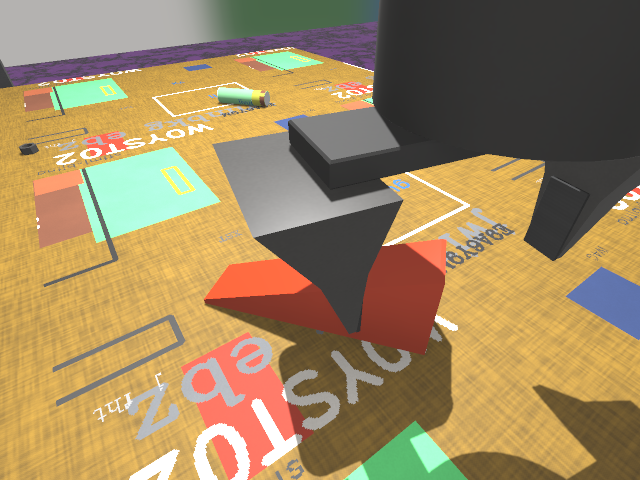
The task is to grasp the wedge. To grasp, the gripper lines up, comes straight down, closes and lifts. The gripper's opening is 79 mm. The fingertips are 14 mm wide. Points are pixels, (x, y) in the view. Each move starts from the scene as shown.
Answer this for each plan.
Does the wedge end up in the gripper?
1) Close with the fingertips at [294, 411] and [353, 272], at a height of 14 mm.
Yes.
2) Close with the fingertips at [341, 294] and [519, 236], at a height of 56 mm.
No.
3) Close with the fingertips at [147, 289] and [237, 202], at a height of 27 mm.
No.
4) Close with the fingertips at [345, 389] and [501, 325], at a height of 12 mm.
No.
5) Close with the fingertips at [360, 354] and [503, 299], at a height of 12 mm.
No.
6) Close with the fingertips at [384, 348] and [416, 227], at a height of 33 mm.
Yes.
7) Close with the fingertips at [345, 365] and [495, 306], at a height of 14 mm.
No.
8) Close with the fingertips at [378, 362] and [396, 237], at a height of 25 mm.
Yes.
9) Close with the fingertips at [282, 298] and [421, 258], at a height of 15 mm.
No.
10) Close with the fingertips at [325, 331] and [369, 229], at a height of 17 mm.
Yes.
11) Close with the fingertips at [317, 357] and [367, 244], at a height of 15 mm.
Yes.
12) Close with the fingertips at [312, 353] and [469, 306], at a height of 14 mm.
No.
